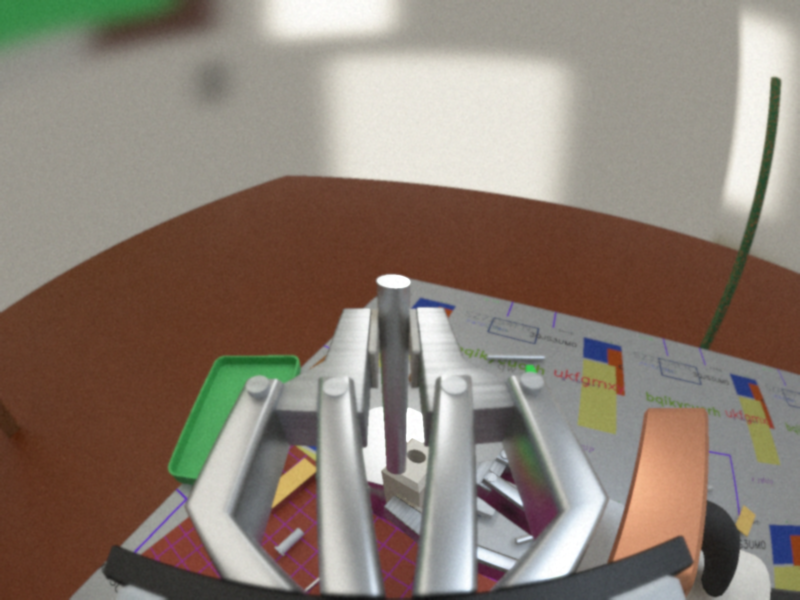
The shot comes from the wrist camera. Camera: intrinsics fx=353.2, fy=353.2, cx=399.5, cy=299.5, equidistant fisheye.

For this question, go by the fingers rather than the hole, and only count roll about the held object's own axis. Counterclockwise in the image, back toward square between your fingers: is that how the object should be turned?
Yes
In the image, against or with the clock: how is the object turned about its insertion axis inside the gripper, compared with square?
with the clock
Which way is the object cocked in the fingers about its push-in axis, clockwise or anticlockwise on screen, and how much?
clockwise, 17°
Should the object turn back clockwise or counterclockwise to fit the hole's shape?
clockwise
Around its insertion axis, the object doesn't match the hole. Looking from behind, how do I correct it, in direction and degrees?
Clockwise by 20°
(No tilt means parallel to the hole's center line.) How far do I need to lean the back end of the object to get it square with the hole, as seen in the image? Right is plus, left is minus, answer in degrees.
-3°
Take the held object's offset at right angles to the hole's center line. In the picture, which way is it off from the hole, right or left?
left
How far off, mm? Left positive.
8.4 mm
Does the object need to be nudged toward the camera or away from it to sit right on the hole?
Away from it
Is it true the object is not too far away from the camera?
Yes
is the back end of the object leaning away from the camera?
no
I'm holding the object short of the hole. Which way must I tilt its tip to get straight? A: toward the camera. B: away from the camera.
A
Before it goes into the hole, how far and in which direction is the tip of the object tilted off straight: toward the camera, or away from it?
2° away from the camera
